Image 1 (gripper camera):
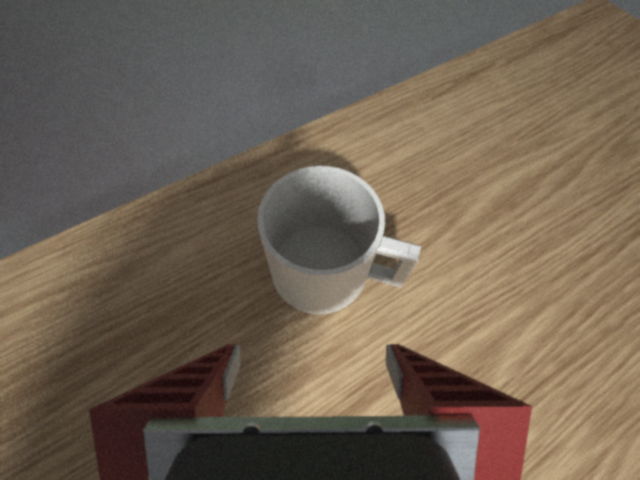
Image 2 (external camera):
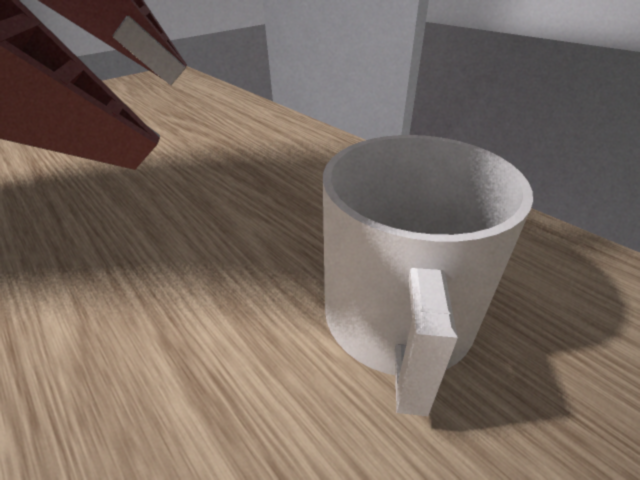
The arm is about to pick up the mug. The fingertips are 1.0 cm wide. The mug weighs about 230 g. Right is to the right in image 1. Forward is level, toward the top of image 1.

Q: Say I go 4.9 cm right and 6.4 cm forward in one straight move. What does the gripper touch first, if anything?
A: Nothing
